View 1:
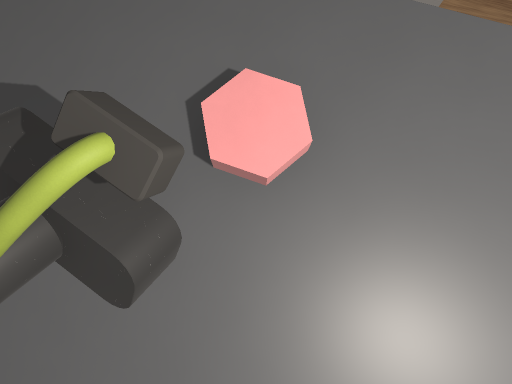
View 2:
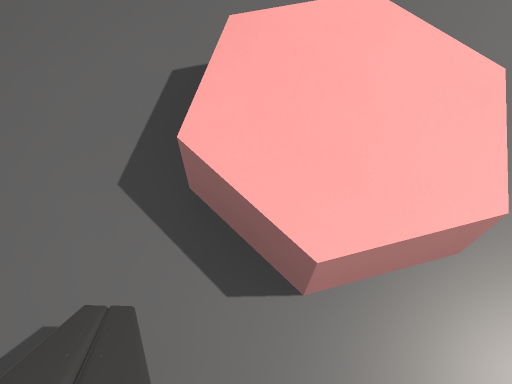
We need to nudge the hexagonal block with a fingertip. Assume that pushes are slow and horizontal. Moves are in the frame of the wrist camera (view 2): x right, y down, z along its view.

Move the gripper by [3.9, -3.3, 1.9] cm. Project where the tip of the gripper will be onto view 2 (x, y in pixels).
[287, 181]

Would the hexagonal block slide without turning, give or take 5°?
Yes

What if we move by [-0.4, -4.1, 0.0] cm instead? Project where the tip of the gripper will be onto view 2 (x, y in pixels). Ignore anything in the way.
[97, 140]
